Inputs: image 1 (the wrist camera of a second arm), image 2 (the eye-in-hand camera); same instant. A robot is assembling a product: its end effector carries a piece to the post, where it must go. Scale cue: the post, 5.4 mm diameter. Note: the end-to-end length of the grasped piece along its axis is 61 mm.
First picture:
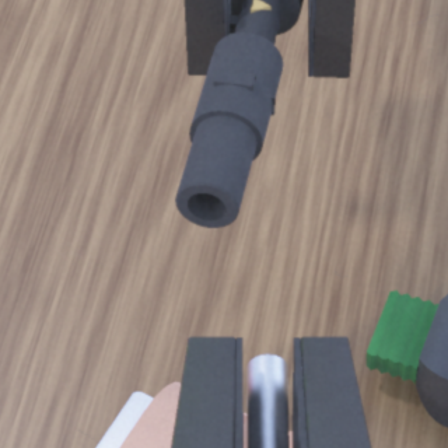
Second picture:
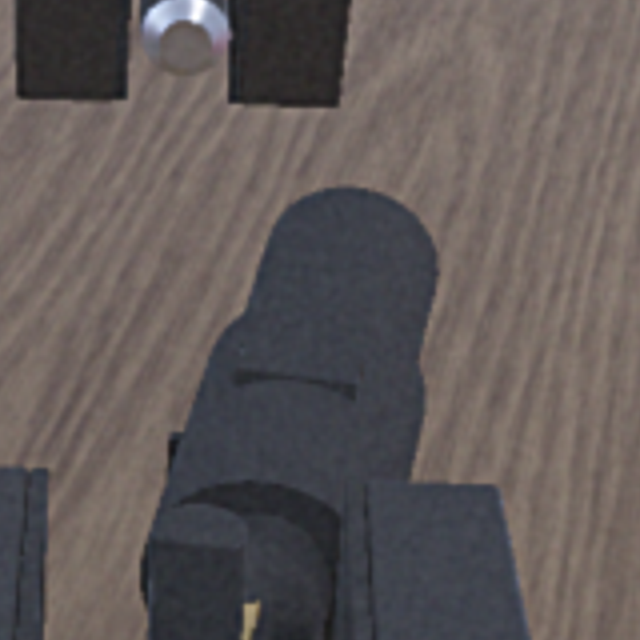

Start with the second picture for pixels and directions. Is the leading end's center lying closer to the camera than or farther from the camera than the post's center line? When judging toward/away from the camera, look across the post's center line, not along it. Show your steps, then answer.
The second picture: leading end at x=352, y=262, post at x=185, y=43
The first picture: leading end at x=206, y=207, post at x=267, y=360
Let g be the gap along the axis, d the offset away from the second picture's camera, and s the offset to the right in the second picture
s ≈ 8.5 mm
In the second picture it looks 12.2 mm out along the axis: 0.41 g + 0.91 d - 0.04 s = 12.2
In the first picture it looks 22.5 mm out along the axis: 0.8 g - 0.59 d + 0.08 s = 22.5
Solving: g = 28.1 mm, d = 1.1 mm
Final answer: Farther
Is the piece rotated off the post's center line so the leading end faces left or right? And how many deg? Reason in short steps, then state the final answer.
Leading end at x=352, y=262
30 mm back along its center line: x=269, y=553
If it were straight, that would be at x=387, y=556
The difference has a component of 117.5 px left
At about 21.08 px/mm, that's 117.5 / 21.08 = 5.6 mm
Its rear end leans asin(5.6 / 30) = 11° that way, so its leading end points right
Final answer: 11° right
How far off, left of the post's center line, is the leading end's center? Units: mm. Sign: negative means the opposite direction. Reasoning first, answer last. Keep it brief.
Leading end at x=352, y=262, post at x=185, y=43
Gap along the axis ≈ 27.8 mm
Pushed straight on, it lands at x=326, y=48
Its miss has a component of 140.6 px right
Scale that way ≈ 16.55 px/mm
Offset = 140.6 / 16.55 = 8.5 mm
Final answer: -8.5
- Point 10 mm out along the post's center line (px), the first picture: x=266, y=302
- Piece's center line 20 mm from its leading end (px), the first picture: x=232, y=114
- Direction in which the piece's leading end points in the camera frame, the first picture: [-0.18, 0.75, -0.63]
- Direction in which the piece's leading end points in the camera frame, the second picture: [0.17, -0.46, 0.87]
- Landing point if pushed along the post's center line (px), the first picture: x=202, y=361
